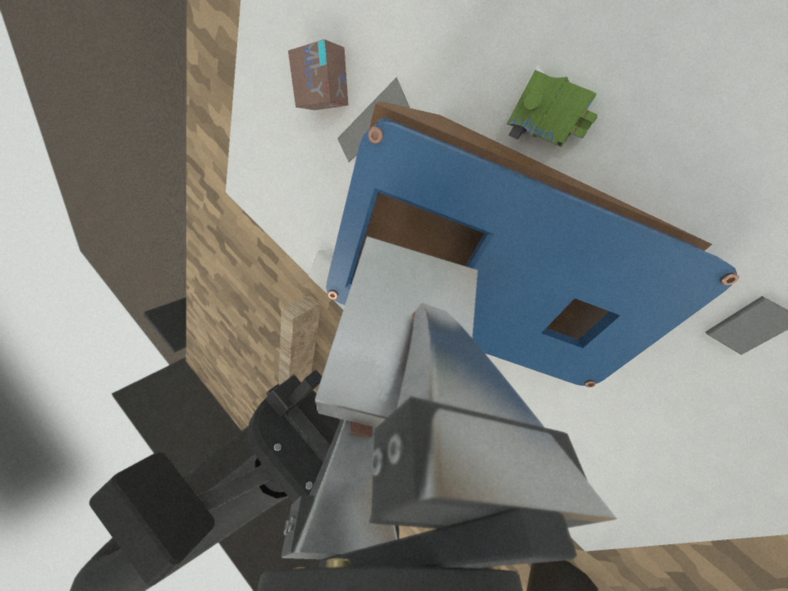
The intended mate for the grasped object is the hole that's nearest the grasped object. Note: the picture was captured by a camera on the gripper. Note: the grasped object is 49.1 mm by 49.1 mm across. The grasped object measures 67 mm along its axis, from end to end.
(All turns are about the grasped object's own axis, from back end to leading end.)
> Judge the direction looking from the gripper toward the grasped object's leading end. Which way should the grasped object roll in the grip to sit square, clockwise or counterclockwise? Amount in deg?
clockwise, 11 degrees

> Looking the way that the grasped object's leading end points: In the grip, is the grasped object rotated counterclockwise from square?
yes
